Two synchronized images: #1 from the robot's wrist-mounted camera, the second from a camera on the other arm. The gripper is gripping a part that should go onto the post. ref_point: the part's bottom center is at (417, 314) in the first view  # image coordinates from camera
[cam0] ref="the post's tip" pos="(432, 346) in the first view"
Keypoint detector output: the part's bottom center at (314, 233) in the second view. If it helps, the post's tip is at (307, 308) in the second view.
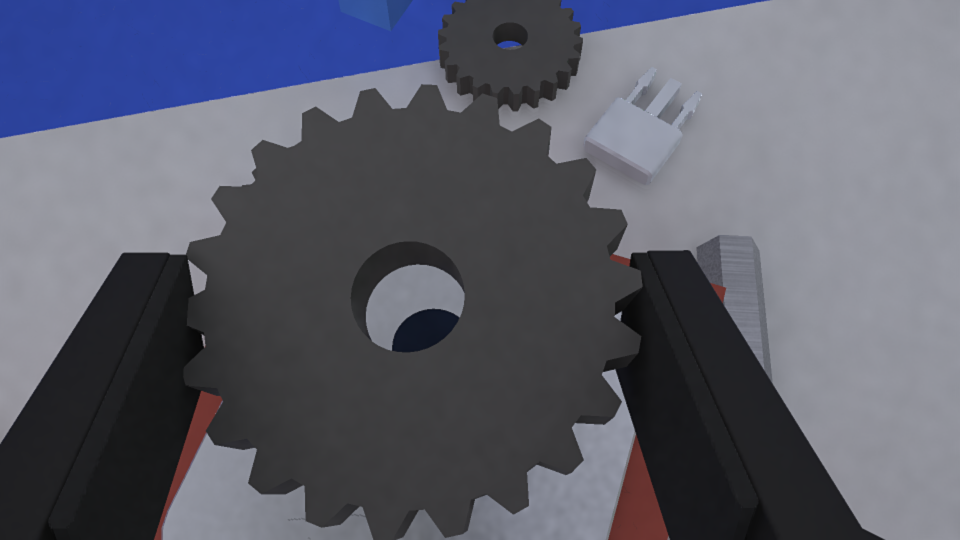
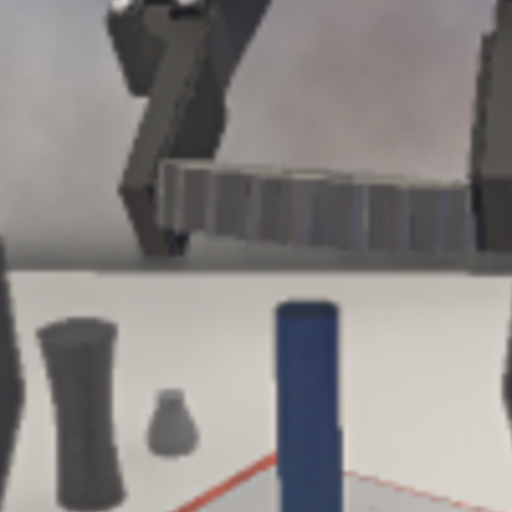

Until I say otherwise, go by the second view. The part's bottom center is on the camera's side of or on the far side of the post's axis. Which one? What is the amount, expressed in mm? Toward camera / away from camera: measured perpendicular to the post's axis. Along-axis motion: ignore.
0.4 mm to the far side

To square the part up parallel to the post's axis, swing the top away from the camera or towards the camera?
towards

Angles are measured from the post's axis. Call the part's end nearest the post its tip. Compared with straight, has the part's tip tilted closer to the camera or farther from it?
Closer to the camera.
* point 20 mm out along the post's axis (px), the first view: (424, 288)
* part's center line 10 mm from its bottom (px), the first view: (407, 296)
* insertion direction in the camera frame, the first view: [0.00, 0.44, 0.90]
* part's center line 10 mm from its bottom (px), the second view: (319, 175)
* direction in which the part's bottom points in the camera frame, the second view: [-0.08, 0.99, 0.10]
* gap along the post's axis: 13.6 mm
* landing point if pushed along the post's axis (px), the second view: (315, 308)
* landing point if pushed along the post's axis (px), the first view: (424, 351)
